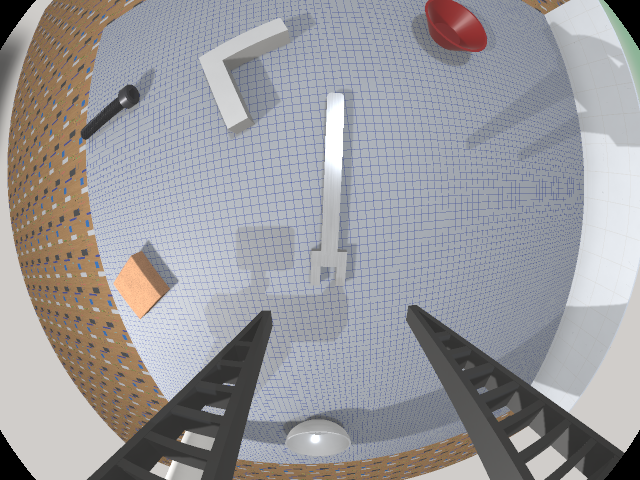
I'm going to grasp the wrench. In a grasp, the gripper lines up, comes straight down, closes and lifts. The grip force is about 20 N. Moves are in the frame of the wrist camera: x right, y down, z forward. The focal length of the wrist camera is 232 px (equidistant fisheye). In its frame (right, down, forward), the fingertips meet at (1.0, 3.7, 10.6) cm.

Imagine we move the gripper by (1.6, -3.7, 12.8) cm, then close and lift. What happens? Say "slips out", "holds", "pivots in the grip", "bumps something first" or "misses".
holds

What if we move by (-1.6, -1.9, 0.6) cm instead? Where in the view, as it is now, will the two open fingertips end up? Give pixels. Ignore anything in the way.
(242, 277) and (375, 275)

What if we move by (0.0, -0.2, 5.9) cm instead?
(288, 289) and (378, 286)

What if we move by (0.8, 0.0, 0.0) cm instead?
(288, 318) and (421, 311)

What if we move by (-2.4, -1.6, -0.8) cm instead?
(216, 288) and (364, 288)
